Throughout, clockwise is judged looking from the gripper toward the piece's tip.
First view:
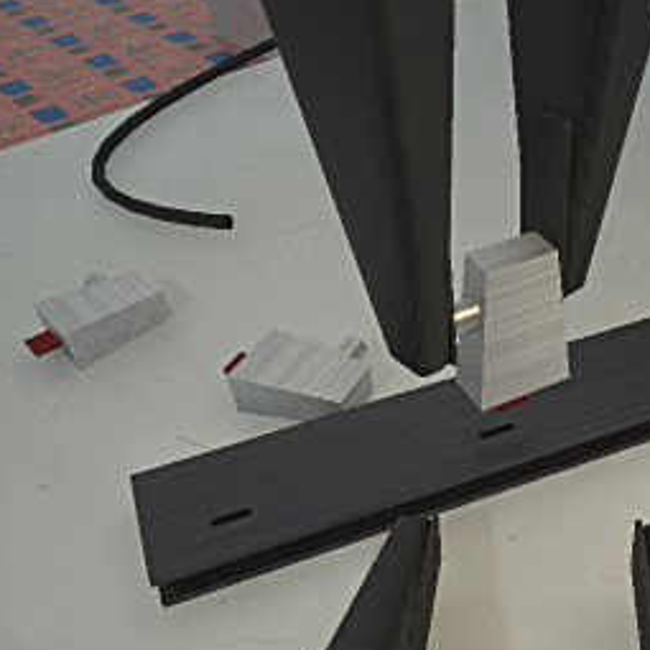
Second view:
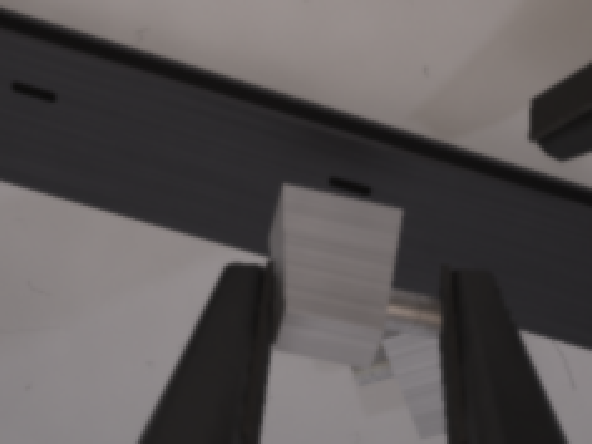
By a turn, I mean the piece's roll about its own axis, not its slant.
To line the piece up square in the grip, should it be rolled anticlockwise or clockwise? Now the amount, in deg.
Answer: Anticlockwise, 13.4°
